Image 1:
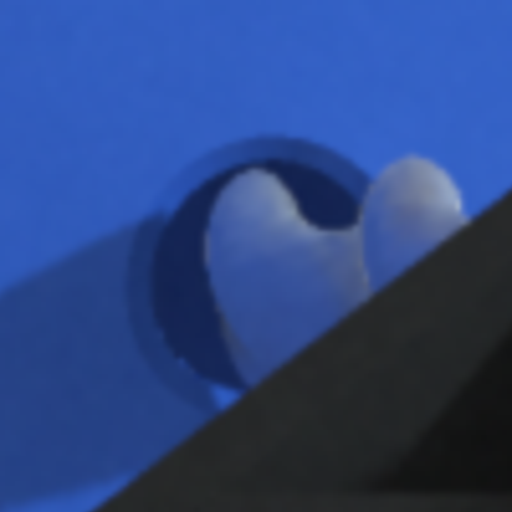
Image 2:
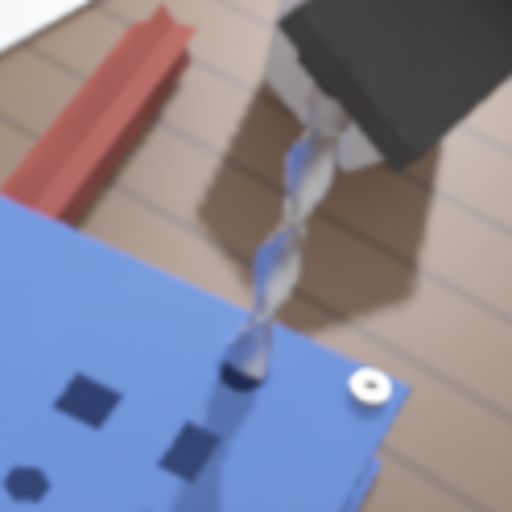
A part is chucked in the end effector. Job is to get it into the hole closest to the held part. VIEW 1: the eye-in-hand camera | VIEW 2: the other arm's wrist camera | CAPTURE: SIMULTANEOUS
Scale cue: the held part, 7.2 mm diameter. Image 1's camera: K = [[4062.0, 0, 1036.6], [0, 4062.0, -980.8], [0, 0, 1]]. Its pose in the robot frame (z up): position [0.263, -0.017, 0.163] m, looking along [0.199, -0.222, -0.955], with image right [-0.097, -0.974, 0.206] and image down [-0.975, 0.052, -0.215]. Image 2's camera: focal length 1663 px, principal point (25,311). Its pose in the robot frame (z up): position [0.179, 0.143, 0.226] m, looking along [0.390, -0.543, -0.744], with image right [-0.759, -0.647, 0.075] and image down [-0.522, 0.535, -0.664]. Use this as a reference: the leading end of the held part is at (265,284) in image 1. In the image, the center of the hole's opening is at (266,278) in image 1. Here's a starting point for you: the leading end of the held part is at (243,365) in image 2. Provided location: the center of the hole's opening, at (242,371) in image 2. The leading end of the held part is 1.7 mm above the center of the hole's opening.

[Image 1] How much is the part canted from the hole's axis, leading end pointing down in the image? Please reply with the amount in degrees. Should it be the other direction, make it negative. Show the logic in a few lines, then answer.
Leading end at (265,284)
10 mm back along its center line: (345,286)
If it were straight, that would be at (273,311)
The difference has a component of 23.5 px up in the image
At about 34.85 px/mm, that's 23.5 / 34.85 = 0.7 mm
Its tail end leans asin(0.7 / 10) = 4° that way, so its leading end points down in the image
=> +4
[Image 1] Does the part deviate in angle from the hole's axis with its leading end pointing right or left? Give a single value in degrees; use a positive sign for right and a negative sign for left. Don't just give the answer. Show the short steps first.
Leading end at (265,284)
10 mm back along its center line: (345,286)
If it were straight, that would be at (273,311)
The difference has a component of 71.3 px right
At about 33.82 px/mm, that's 71.3 / 33.82 = 2.1 mm
Its tail end leans asin(2.1 / 10) = 12° that way, so its leading end points left
=> -12
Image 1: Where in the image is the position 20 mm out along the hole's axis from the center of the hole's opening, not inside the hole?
(284,337)
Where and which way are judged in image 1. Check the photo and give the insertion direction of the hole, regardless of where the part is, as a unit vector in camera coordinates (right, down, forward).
[-0.21, 0.21, 0.95]
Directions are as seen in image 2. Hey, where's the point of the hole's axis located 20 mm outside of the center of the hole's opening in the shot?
(264,287)
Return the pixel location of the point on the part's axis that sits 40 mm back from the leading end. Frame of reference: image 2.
(313,155)
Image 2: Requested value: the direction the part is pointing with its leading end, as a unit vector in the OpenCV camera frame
[-0.18, 0.79, 0.59]
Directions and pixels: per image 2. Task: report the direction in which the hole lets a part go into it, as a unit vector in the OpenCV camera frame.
[-0.07, 0.66, 0.74]
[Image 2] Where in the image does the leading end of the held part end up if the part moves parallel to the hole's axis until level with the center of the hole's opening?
(242,372)
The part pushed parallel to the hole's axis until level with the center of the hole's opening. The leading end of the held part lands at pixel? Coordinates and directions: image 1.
(263,279)
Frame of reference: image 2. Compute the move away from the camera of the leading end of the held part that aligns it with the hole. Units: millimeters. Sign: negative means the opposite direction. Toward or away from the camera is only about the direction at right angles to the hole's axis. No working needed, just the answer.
+0.1
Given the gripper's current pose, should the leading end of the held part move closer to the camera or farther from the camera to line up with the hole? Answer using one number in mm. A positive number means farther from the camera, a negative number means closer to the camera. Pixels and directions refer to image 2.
+0.1
